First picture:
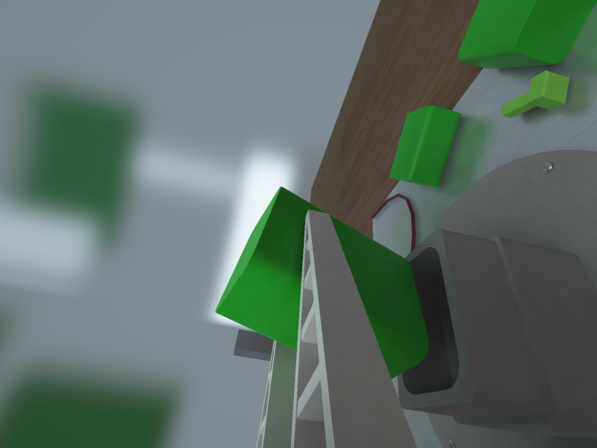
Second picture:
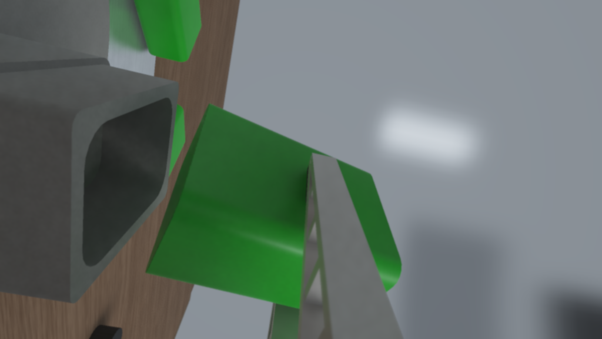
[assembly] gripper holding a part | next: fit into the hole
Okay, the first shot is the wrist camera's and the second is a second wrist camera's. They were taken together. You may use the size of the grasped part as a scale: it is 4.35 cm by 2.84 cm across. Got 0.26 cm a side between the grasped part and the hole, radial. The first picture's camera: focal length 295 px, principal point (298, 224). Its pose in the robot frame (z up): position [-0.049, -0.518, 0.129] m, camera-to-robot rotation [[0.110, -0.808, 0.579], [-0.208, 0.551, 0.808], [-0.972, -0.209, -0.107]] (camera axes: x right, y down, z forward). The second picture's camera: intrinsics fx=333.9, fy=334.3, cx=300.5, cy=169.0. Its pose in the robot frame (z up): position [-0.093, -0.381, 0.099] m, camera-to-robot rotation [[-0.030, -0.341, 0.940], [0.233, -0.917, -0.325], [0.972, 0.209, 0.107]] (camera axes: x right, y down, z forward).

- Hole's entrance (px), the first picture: (420, 317)
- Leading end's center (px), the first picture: (390, 316)
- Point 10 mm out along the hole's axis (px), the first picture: (394, 312)
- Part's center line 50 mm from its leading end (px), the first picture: (270, 253)
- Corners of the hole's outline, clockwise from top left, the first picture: (393, 276), (436, 239), (464, 387), (403, 396)
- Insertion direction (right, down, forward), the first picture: [0.97, 0.21, 0.11]
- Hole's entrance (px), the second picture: (137, 169)
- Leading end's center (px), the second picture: (180, 179)
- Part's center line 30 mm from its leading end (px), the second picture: (282, 214)
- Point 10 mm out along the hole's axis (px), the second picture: (175, 177)
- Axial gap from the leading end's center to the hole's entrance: 11.6 mm
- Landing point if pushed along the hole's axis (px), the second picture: (134, 170)
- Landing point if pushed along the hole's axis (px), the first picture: (419, 322)

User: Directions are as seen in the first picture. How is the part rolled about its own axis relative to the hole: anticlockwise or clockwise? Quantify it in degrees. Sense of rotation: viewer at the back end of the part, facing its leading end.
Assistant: Anticlockwise, 18°

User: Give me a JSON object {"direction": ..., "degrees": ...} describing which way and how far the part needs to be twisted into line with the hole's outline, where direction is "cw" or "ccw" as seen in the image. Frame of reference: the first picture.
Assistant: {"direction": "cw", "degrees": 18}

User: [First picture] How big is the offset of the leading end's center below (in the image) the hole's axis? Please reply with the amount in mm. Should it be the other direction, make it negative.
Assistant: 1.7

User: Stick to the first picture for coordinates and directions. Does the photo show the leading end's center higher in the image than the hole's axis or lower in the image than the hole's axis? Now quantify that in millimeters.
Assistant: Lower, 1.7 mm

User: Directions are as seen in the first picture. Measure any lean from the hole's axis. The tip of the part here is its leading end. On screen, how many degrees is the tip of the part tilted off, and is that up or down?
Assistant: 15°, down

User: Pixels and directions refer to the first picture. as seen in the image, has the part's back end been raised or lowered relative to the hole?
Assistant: it's been raised.

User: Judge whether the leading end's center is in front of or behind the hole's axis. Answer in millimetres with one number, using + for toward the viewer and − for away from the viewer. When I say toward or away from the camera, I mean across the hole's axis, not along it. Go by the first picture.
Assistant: 0.2

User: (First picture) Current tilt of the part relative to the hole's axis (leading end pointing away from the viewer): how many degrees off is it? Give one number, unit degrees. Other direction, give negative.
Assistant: 9

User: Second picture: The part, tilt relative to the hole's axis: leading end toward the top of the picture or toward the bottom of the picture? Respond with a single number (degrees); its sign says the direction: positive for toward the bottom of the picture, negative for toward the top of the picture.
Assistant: -8

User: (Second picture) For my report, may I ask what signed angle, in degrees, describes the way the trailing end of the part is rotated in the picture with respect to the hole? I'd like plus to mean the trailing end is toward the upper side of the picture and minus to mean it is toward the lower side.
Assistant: -8°
